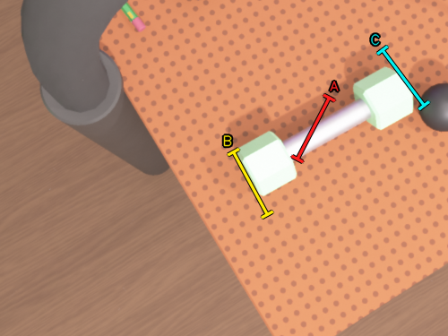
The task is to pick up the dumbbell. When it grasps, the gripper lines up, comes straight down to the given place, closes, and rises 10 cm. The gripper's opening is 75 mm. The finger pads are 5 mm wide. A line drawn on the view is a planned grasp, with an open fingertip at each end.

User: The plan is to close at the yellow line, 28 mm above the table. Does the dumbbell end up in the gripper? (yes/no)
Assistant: no
